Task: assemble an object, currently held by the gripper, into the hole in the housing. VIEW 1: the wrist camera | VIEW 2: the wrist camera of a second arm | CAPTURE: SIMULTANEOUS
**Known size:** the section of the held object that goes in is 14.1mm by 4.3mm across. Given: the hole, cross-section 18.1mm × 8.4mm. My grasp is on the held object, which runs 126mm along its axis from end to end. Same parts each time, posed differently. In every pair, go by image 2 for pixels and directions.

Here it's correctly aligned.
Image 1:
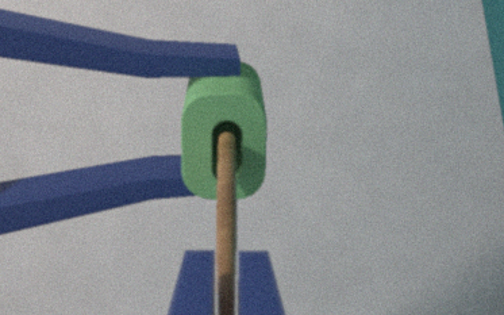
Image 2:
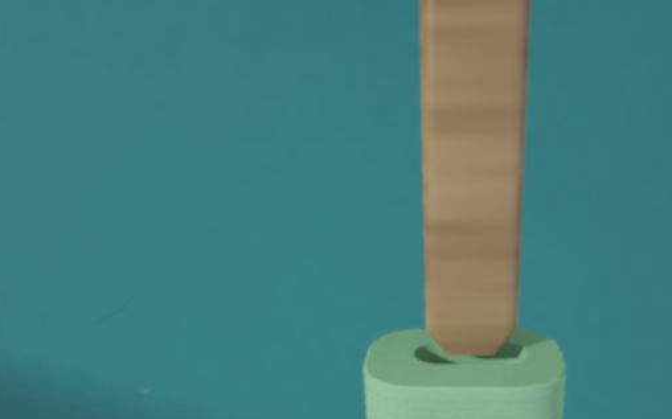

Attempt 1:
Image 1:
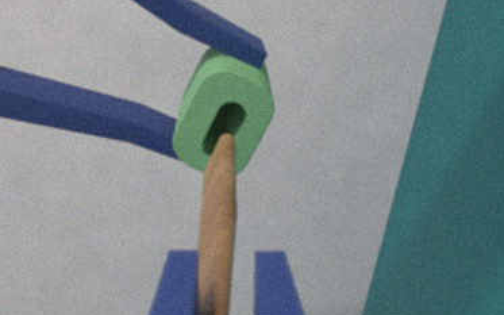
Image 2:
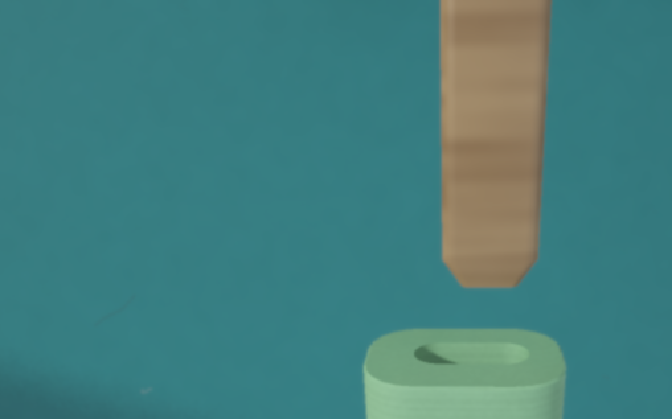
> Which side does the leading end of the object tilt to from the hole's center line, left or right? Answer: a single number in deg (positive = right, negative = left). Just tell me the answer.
0
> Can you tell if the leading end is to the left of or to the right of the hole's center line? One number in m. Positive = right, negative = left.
0.003
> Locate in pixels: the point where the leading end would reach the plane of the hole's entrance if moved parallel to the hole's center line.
(488, 352)
